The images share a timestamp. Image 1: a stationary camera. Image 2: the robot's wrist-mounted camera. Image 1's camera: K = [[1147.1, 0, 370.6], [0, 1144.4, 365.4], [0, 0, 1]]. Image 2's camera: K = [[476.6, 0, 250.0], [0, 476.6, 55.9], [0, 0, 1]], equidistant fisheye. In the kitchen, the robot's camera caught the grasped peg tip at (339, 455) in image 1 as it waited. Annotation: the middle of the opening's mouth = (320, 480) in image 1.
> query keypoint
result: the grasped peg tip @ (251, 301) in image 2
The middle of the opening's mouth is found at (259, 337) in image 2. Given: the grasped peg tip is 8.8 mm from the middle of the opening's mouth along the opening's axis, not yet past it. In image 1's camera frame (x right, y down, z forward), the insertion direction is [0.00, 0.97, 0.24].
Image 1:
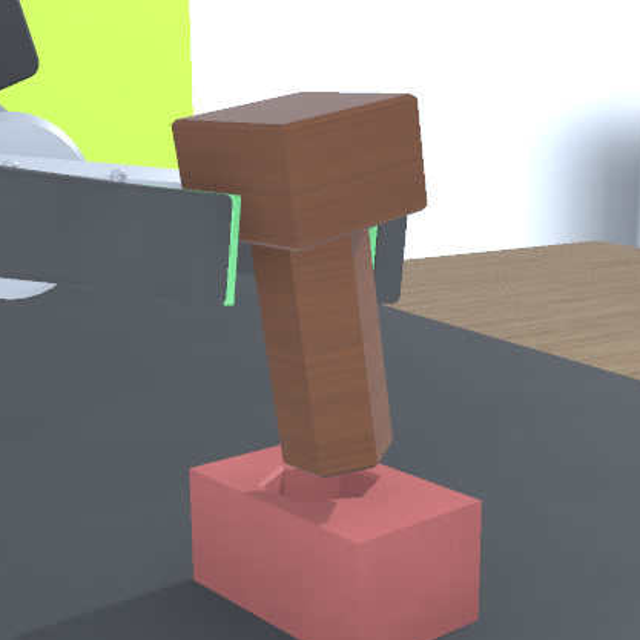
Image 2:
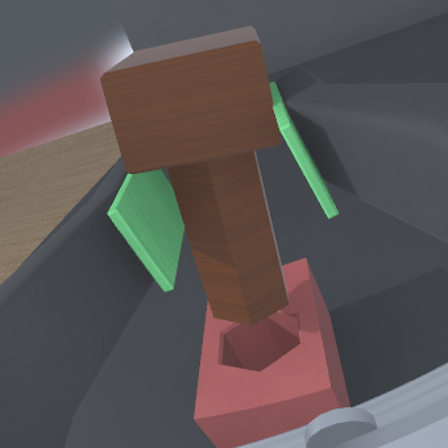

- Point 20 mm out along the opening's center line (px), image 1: (319, 402)
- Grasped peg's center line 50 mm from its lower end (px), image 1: (312, 255)
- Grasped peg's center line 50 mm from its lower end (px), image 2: (214, 162)
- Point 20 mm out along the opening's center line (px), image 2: (235, 292)
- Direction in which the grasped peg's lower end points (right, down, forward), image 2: [0.21, 0.97, 0.16]
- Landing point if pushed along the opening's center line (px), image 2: (261, 320)
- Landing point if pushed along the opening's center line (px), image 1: (339, 489)

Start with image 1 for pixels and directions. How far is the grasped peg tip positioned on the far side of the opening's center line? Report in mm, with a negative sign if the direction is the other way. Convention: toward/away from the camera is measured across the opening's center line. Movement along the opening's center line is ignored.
-7

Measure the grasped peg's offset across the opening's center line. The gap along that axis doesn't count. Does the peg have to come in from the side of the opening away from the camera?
No

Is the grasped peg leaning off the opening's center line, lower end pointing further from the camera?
Yes

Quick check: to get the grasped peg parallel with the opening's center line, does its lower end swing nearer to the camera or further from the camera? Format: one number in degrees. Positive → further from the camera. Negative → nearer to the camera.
-6

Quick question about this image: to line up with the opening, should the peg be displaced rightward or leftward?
It should be displaced leftward.

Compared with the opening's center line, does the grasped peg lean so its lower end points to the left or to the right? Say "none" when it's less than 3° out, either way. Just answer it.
Right

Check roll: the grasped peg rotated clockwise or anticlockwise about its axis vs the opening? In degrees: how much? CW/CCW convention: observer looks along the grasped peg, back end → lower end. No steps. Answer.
Anticlockwise, 2°
